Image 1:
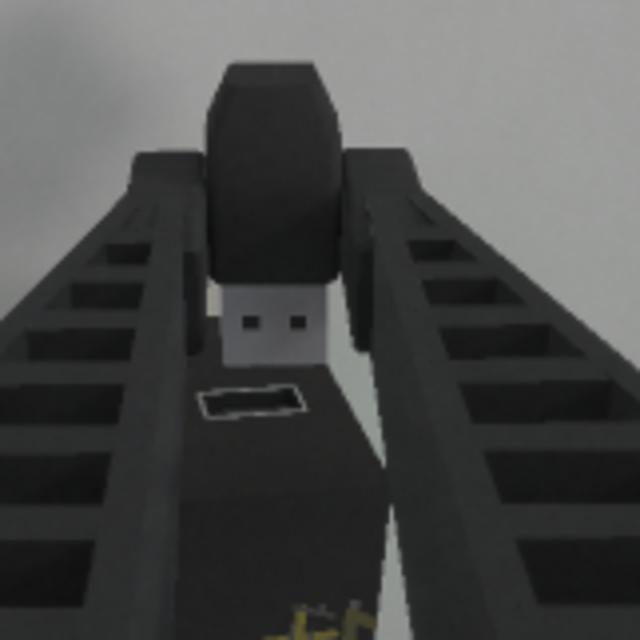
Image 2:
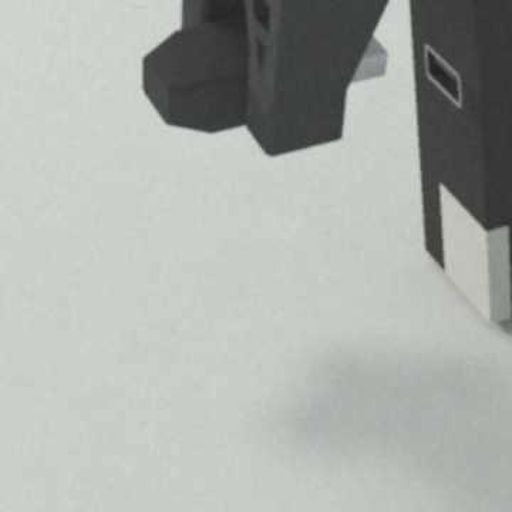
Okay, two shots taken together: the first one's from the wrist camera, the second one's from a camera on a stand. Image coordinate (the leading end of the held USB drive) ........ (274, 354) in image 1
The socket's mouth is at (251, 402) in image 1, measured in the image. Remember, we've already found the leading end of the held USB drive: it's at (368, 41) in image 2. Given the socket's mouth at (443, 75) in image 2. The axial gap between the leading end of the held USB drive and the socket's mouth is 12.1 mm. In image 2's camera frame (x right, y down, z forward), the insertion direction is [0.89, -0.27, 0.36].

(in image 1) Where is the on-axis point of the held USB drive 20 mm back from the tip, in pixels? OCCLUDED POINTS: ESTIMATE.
(272, 198)

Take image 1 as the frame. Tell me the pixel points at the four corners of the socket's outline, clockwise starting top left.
(200, 394), (293, 388), (303, 409), (208, 416)

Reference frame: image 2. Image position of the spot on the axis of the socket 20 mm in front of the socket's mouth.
(324, 104)

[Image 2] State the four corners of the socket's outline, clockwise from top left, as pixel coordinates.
(426, 46), (458, 77), (460, 104), (428, 73)

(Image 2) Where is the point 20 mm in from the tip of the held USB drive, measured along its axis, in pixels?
(249, 69)

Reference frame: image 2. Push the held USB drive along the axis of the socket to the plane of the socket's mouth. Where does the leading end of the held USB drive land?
(441, 24)

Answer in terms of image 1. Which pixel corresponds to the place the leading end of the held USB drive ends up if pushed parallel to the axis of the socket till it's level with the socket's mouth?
(266, 446)

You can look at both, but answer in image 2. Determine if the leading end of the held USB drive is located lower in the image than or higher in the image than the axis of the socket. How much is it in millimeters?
7.7 mm higher

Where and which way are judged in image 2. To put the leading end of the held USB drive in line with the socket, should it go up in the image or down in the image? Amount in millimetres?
7.7 mm down

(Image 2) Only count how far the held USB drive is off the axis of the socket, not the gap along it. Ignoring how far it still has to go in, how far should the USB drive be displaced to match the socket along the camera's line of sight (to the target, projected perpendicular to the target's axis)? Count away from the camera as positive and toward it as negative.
+4.6 mm

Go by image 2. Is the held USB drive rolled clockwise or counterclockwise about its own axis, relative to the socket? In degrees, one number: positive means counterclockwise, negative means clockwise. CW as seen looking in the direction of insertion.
-13.3

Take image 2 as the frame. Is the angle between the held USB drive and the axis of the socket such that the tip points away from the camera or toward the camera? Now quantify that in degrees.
6.4 degrees away
